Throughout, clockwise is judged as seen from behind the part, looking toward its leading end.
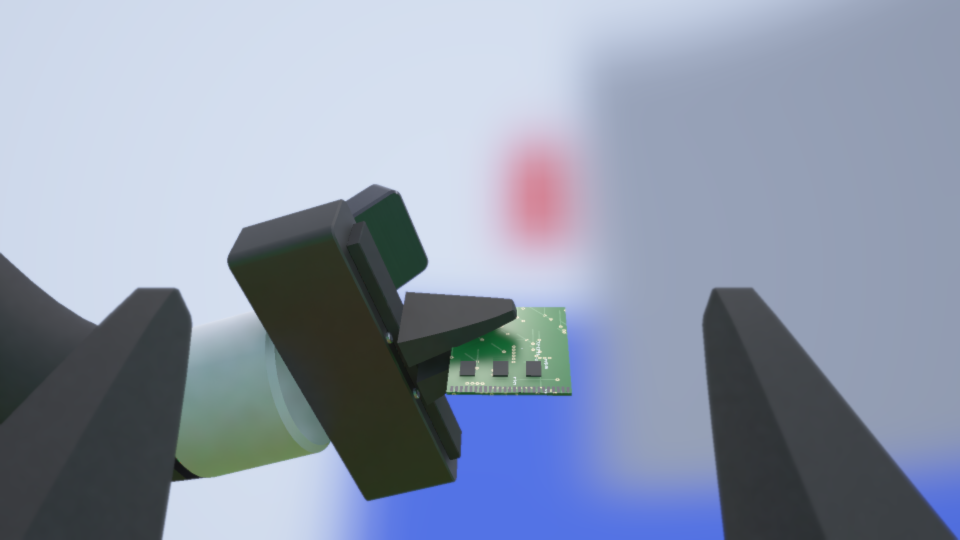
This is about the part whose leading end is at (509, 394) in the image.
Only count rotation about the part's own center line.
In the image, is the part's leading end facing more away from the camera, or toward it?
toward
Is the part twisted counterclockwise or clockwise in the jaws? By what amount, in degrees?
17 deg counterclockwise
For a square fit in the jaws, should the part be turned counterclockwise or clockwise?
clockwise
